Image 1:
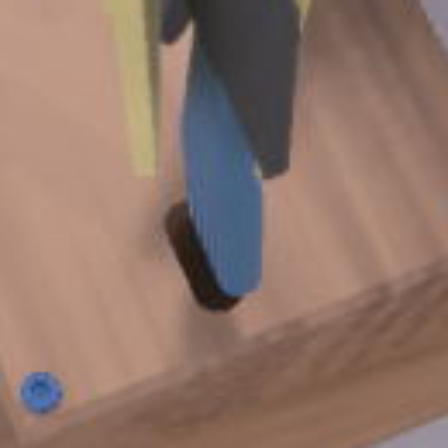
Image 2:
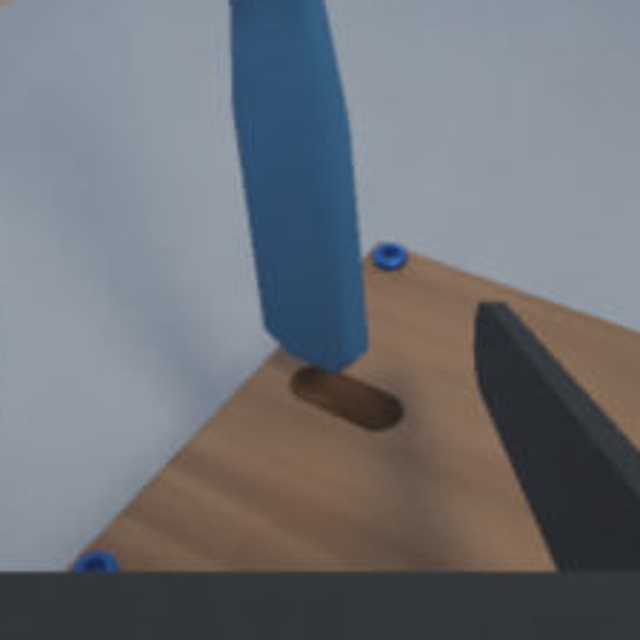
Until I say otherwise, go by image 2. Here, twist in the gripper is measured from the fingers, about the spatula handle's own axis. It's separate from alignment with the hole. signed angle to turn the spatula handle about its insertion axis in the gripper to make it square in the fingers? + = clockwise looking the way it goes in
+22°
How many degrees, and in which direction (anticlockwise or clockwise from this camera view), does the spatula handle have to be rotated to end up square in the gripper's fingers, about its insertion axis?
22°, clockwise
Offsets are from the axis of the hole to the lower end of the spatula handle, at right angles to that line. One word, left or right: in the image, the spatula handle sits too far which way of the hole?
left
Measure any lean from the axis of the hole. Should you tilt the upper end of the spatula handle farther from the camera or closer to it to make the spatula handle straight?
closer
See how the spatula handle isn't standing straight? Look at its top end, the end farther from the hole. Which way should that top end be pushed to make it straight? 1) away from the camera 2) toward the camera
2
